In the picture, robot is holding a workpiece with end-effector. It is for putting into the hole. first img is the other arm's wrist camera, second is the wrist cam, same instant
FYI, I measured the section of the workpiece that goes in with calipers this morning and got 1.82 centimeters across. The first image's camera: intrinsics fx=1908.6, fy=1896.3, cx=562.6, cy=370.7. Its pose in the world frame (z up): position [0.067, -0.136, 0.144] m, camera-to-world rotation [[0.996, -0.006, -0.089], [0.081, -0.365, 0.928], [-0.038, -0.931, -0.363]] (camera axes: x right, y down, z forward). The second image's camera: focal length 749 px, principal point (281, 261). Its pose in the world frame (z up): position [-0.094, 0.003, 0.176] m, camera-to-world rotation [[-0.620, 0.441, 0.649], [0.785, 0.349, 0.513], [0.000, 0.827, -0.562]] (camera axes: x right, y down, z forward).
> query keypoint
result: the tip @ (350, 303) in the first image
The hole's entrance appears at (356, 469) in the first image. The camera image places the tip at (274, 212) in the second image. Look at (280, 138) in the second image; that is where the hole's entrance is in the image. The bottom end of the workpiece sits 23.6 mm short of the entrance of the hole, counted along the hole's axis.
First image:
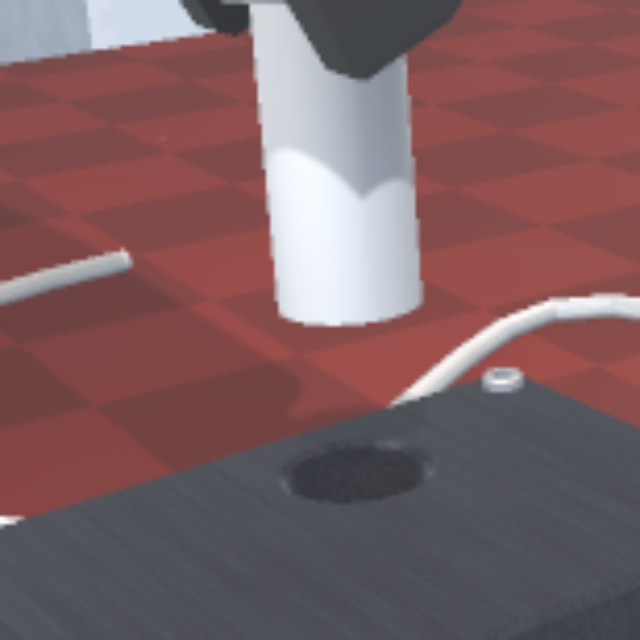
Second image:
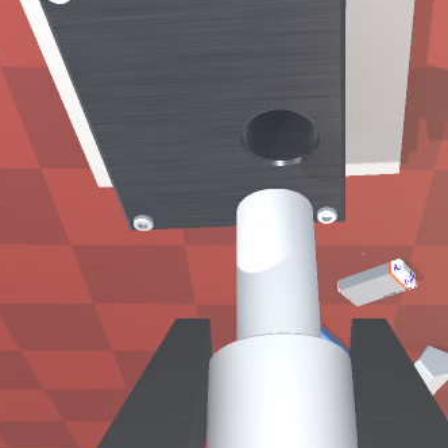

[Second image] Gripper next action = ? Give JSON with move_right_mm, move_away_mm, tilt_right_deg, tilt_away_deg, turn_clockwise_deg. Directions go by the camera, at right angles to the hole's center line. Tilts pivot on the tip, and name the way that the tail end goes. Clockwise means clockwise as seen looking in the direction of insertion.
{"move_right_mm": 1.3, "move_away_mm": -0.5, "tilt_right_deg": -2, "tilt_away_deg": -1, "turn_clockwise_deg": 0}
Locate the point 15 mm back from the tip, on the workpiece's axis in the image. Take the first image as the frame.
(341, 188)
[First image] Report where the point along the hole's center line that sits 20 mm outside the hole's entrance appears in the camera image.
(344, 327)
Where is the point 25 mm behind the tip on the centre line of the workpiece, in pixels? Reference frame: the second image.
(277, 302)
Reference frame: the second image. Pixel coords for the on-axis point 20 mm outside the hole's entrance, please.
(280, 199)
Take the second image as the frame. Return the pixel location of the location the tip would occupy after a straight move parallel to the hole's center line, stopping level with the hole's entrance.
(275, 140)
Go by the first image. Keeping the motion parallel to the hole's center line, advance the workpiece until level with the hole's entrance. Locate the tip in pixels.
(364, 471)
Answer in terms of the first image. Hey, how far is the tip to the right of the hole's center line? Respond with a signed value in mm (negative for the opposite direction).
1.0
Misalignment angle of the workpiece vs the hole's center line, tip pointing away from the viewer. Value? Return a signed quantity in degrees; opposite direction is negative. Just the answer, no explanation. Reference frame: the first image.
-2
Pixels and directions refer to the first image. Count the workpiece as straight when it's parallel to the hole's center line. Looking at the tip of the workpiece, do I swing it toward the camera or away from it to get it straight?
Away
